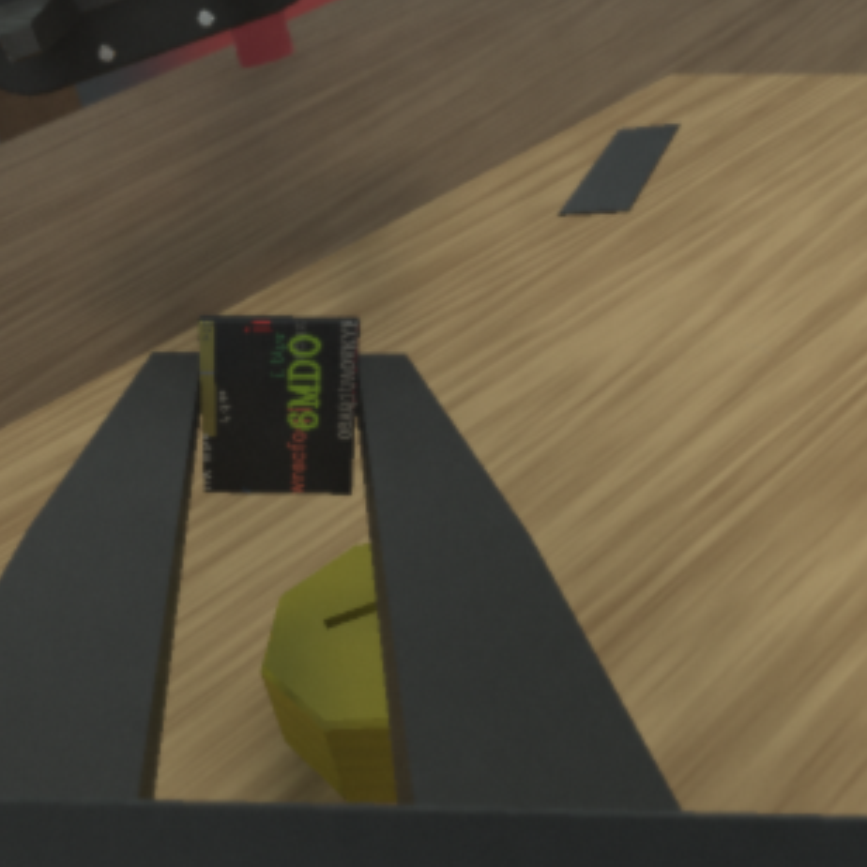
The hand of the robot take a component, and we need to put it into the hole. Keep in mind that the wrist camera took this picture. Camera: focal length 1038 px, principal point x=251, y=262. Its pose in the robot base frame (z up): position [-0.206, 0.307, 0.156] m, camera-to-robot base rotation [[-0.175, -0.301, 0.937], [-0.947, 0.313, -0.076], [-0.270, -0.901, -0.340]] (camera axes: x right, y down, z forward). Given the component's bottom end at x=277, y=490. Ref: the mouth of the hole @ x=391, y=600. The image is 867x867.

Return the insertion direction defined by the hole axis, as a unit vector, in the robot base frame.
[0.00, 0.00, -1.00]

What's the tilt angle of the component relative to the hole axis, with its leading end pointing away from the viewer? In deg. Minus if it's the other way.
7

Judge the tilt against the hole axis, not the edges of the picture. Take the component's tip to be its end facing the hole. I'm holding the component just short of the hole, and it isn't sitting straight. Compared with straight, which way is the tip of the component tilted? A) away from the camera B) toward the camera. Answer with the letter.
A

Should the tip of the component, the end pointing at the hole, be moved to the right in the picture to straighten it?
Yes

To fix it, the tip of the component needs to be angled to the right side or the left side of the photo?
It needs to be angled to the right side.

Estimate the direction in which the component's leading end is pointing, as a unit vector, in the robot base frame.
[0.14, 0.24, -0.96]

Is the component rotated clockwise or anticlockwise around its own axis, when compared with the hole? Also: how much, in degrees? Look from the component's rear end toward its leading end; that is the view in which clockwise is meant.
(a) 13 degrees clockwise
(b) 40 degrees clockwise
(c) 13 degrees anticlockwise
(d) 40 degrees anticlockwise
a

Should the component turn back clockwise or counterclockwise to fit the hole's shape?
counterclockwise

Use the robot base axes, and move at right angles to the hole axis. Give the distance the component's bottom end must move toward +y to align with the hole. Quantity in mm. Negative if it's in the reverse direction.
-13.0

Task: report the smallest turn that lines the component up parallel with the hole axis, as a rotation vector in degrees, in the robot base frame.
[-14, 8, 0]

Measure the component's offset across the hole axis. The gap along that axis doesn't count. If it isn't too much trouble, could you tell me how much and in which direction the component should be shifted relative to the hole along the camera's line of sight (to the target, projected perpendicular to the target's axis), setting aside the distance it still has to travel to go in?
1.5 mm away from the camera

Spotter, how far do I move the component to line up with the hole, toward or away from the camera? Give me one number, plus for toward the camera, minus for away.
-1.5 mm

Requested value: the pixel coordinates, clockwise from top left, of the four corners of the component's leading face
x=204, y=485, x=351, y=487, x=352, y=495, x=203, y=493

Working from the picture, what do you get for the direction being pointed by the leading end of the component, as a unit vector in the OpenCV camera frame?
[0.01, 0.90, 0.44]

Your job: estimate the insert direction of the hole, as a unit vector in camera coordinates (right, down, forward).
[0.27, 0.90, 0.34]

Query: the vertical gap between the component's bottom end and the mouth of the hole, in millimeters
28.6 mm

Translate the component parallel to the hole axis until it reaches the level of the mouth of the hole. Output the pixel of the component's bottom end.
x=321, y=627

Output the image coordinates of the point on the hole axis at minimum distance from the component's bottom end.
x=352, y=463

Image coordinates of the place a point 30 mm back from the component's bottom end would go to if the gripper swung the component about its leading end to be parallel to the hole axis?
x=226, y=328
